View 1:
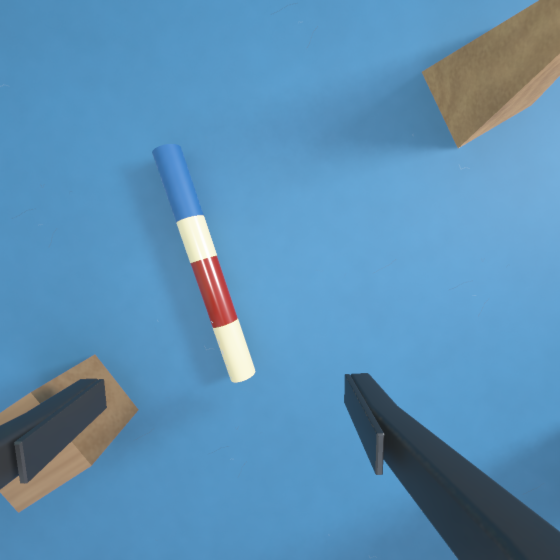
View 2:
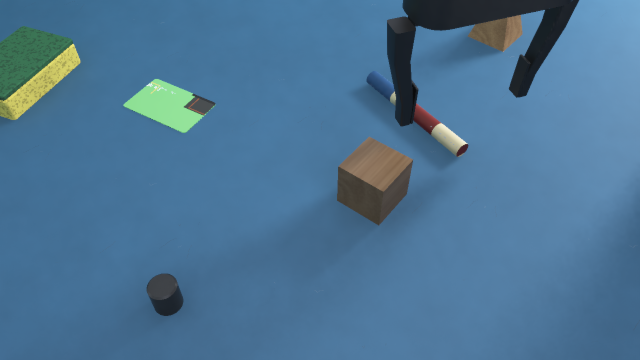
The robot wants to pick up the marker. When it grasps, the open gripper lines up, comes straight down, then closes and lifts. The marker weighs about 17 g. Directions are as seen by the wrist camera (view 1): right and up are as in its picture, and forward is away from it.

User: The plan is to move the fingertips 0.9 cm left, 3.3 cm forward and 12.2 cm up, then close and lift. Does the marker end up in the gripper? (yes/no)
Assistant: yes

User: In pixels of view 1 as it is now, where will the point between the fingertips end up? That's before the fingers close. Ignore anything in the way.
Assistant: [221, 155]
